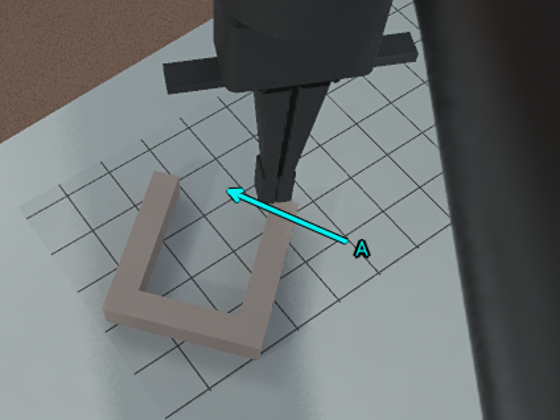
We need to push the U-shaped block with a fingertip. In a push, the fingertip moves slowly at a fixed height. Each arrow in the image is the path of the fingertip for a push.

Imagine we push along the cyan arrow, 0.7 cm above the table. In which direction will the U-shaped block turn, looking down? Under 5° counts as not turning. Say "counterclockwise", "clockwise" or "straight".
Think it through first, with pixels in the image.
The push goes from [345, 241] to [229, 191].
In the image, it goes mostly left.
The center of mass is at [199, 275].
The push's line passes above the center of mass.
Pushing left, above the center of mass, turns it counterclockwise.
Answer: counterclockwise
